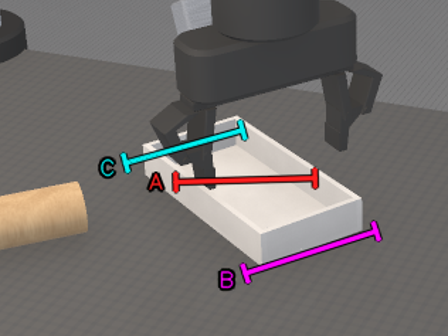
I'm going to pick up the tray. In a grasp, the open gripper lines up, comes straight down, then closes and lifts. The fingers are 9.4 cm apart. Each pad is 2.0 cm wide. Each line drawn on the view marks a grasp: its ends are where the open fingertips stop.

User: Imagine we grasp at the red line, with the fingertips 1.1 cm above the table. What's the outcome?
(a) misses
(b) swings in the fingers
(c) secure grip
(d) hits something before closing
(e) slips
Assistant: d
